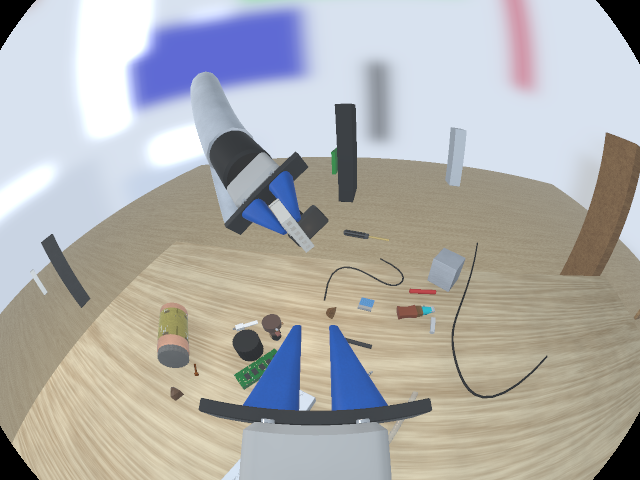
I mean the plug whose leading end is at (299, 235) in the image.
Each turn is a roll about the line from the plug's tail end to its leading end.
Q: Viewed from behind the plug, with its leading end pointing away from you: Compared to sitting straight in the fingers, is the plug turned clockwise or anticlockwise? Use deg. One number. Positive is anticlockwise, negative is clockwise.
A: 8.5
